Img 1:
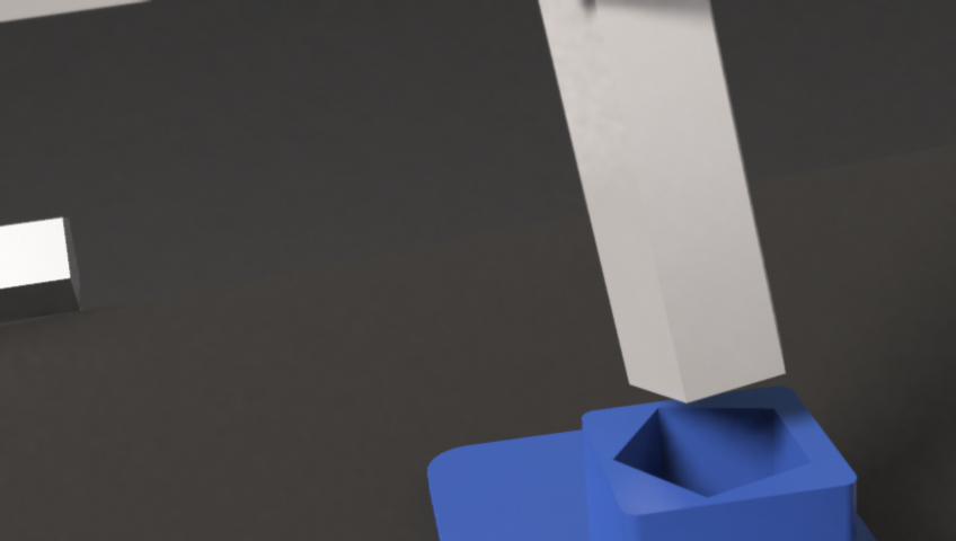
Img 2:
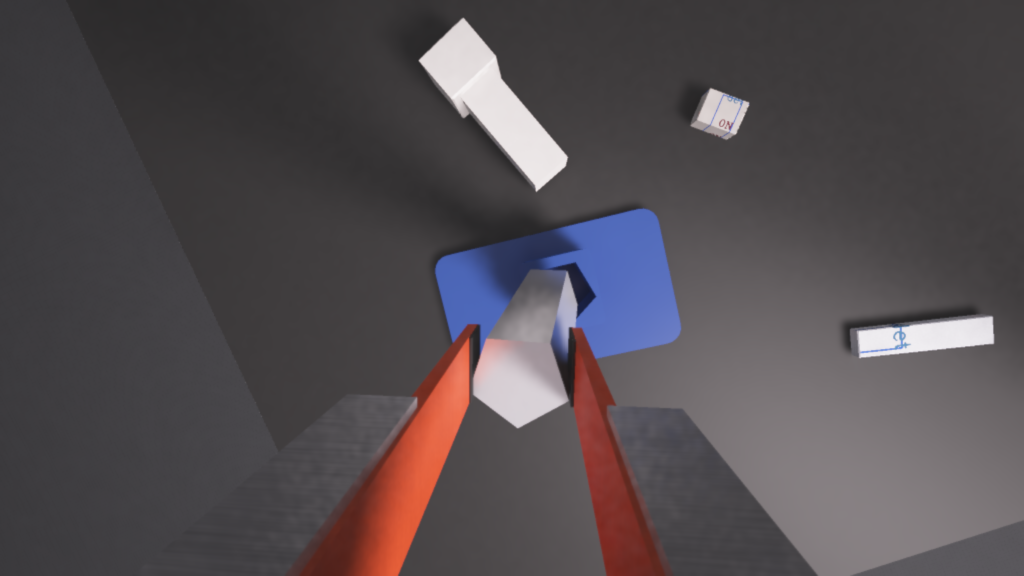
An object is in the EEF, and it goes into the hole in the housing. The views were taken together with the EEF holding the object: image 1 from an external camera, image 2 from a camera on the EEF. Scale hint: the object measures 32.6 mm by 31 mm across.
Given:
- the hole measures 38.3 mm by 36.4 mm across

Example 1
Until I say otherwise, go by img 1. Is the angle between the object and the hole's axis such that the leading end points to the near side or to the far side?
near side
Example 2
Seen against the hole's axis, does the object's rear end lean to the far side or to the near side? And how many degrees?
far side, 6.0 degrees
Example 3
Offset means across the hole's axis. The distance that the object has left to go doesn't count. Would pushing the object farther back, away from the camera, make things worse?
Yes
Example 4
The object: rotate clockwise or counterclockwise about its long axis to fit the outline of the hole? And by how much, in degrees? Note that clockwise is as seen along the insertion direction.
counterclockwise, 14.6 degrees
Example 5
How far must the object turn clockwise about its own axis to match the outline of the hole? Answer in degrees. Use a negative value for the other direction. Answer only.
-14.6
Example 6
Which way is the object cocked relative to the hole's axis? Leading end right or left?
right
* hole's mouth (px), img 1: [712, 445]
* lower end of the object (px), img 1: [713, 368]
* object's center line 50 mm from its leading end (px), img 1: [660, 128]
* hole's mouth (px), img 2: [562, 293]
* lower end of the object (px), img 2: [548, 294]
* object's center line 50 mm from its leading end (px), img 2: [537, 326]
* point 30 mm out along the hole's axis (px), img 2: [564, 299]
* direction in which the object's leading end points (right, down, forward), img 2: [0.18, -0.25, 0.95]
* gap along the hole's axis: 12.8 mm
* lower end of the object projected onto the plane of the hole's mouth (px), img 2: [547, 291]
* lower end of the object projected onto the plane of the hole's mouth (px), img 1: [715, 425]
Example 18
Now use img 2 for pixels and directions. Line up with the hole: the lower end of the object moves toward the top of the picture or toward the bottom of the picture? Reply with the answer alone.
down
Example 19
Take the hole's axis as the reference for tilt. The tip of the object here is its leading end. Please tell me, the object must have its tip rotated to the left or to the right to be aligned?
To the left.
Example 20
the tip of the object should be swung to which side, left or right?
left
